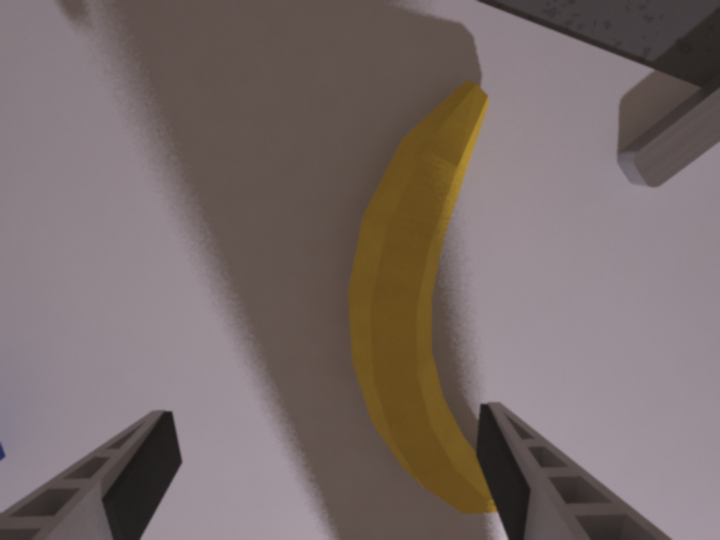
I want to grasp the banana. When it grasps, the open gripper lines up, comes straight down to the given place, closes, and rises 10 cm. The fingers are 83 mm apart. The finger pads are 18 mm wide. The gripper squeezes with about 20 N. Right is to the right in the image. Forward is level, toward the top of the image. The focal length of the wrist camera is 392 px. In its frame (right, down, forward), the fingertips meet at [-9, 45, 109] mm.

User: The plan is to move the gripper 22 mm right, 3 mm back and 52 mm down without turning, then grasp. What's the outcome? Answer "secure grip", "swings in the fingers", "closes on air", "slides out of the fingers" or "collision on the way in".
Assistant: secure grip

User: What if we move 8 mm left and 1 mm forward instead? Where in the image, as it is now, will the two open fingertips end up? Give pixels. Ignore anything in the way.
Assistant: [148, 432] and [449, 425]

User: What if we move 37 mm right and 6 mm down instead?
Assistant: [312, 420] and [595, 414]
